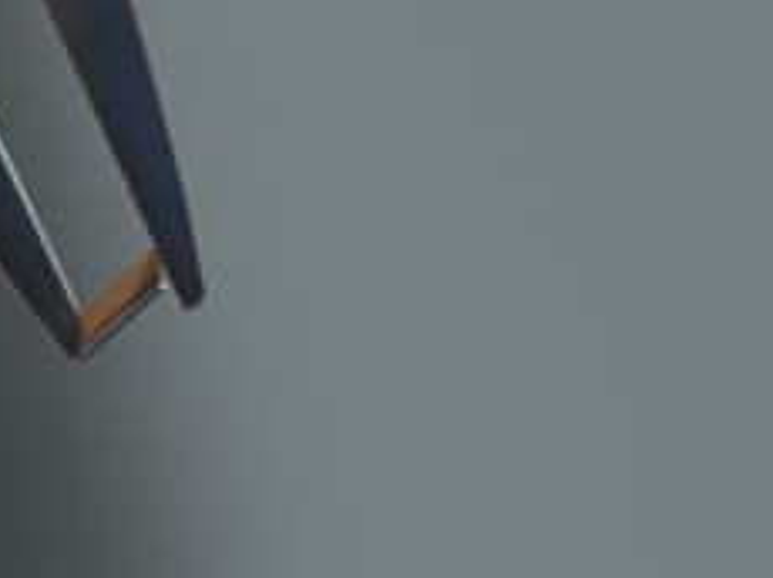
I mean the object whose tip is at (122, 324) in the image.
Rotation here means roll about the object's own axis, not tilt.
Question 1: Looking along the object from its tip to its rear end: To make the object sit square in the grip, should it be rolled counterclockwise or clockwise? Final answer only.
clockwise

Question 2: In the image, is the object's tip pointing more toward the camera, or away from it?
toward

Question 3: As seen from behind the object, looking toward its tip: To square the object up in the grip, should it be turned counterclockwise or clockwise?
counterclockwise

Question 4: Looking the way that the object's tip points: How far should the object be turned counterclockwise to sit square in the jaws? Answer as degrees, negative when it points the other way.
18

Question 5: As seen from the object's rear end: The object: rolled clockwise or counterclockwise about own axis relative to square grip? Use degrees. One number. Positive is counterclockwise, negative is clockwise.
-18
